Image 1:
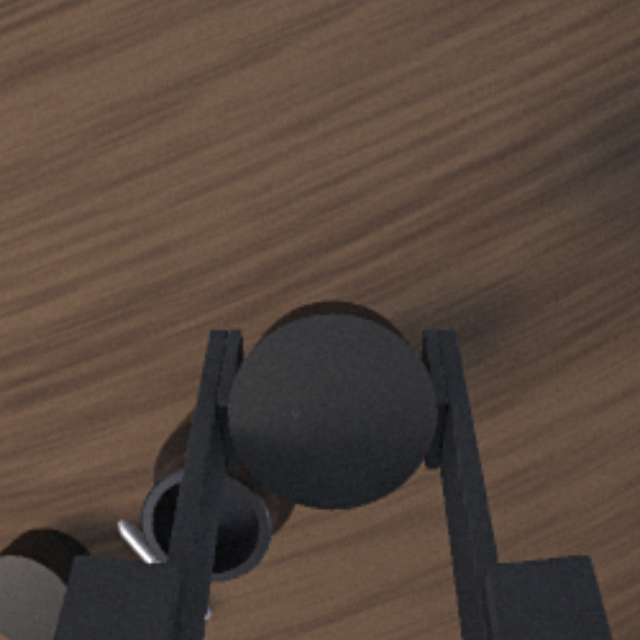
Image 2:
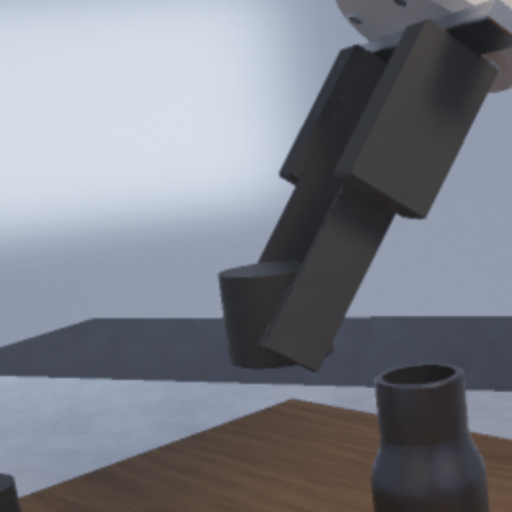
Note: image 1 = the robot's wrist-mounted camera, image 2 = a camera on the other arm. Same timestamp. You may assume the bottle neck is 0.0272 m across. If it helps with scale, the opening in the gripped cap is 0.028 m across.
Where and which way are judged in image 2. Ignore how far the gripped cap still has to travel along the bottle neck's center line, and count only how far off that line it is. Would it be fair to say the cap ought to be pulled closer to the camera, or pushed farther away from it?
pulled
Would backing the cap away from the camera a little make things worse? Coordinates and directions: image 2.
Yes
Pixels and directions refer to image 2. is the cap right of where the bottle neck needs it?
no
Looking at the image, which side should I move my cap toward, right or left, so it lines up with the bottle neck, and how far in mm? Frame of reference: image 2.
Right, 40.6 mm
